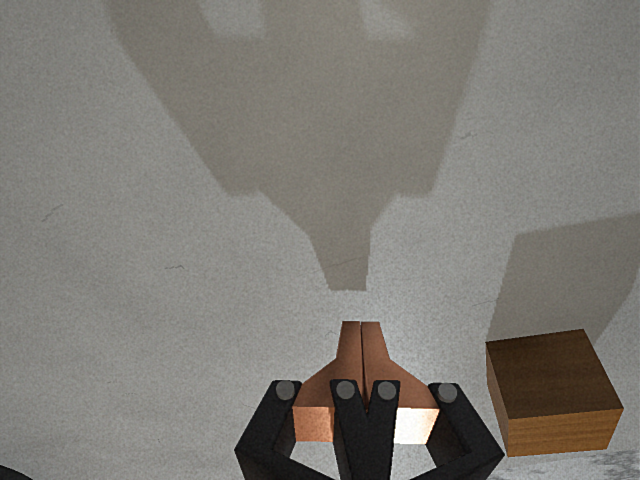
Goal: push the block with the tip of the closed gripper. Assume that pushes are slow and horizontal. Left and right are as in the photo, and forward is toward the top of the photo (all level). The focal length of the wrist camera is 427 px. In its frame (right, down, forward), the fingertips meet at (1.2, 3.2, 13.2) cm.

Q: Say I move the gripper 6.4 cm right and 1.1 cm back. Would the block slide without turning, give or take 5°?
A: No

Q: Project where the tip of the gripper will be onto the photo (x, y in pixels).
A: (554, 364)

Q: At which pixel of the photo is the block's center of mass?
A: (544, 394)

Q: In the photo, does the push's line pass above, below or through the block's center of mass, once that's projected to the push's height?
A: Above it
